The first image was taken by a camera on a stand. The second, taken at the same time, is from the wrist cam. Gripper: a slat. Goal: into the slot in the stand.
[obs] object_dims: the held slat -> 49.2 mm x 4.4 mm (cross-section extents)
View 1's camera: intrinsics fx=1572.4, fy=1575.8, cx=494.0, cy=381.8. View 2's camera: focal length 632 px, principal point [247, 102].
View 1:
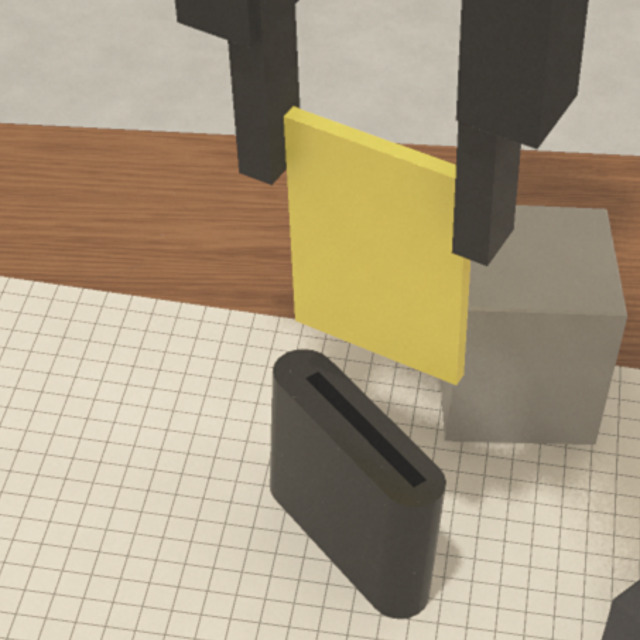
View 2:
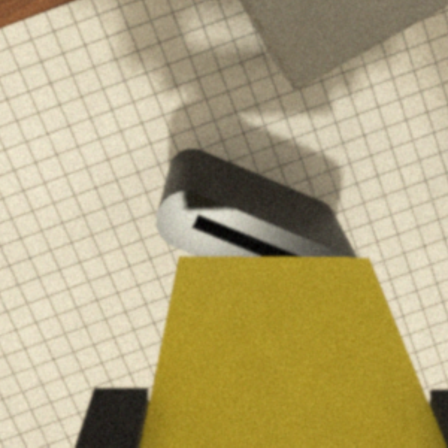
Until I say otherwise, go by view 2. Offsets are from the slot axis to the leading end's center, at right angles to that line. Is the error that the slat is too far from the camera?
No
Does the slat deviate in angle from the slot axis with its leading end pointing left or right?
right
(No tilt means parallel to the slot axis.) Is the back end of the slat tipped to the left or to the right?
left
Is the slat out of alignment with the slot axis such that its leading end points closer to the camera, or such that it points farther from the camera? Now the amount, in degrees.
closer, 3 deg
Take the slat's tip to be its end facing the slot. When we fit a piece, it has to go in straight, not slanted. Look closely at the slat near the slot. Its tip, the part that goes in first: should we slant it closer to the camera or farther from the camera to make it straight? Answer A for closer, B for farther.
B
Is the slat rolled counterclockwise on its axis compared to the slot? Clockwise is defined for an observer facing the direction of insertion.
yes
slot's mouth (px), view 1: [364, 427]
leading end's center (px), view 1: [378, 348]
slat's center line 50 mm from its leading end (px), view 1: [378, 209]
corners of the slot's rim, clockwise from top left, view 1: [304, 377], [318, 371], [427, 480], [413, 487]
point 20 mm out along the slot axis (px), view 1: [369, 377]
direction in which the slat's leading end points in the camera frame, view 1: [-0.06, 0.67, 0.74]
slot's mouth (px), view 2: [270, 252]
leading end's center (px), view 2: [273, 264]
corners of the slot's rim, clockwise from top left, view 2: [198, 213], [348, 275], [341, 289], [191, 227]
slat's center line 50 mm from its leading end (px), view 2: [287, 398]
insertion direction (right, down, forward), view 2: [-0.05, -0.18, 0.98]
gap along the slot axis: 24 mm
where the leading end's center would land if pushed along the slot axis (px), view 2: [266, 229]
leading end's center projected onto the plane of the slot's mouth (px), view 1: [372, 409]
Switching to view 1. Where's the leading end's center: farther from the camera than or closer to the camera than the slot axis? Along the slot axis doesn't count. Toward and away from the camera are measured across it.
farther
